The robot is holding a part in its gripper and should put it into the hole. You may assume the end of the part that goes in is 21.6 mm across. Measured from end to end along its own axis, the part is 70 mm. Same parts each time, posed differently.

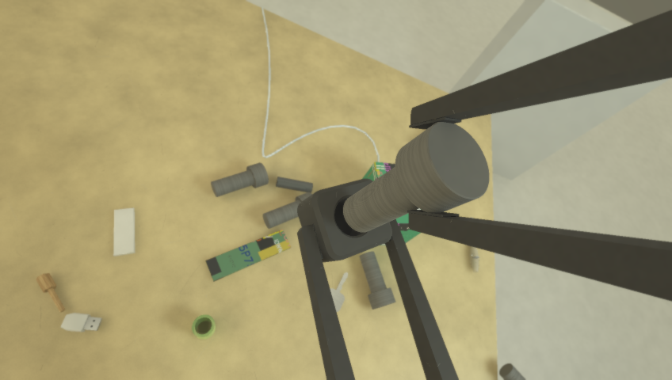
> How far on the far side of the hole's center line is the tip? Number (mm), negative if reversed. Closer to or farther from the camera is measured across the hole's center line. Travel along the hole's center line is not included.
-0.2

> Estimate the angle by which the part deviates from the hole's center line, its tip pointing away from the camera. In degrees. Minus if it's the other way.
-6

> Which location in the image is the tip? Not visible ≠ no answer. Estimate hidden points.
(360, 213)

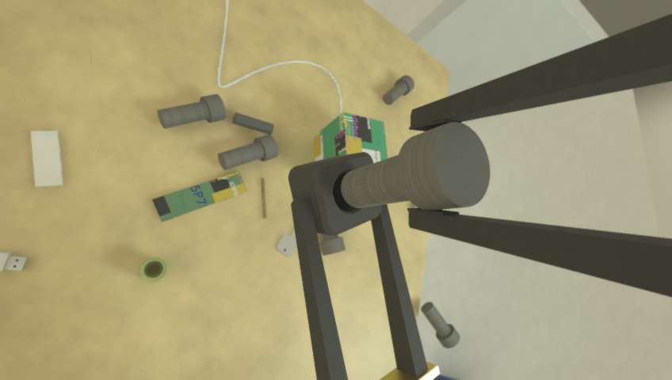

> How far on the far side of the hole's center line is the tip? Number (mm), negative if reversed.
1.8

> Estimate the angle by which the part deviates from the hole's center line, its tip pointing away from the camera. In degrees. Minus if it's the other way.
7

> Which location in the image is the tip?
(357, 188)

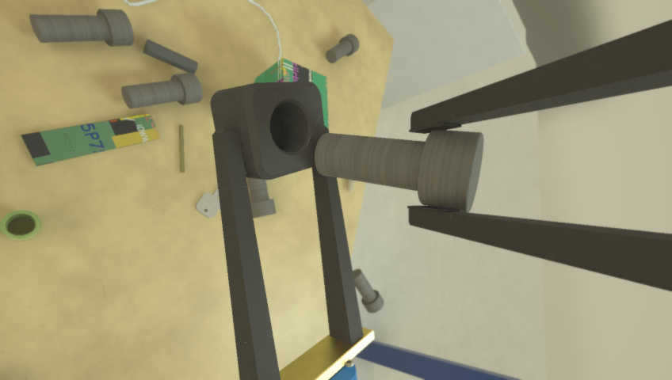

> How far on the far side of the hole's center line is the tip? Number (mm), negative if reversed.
20.9

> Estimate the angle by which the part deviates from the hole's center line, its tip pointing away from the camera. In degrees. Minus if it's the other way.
-10

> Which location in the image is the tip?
(326, 154)
